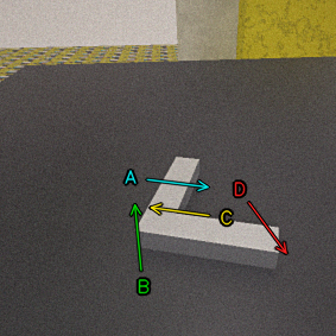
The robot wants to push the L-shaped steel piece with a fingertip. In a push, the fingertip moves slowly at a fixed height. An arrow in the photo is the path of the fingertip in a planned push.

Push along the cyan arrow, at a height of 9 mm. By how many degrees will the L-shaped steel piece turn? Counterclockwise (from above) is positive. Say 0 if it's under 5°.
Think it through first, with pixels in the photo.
The push goes from [147, 179] to [207, 187].
In the photo, it goes mostly right.
The center of mass is at [191, 213].
The push's line passes above the center of mass.
Pushing right, above the center of mass, turns it clockwise.
Answer: -30
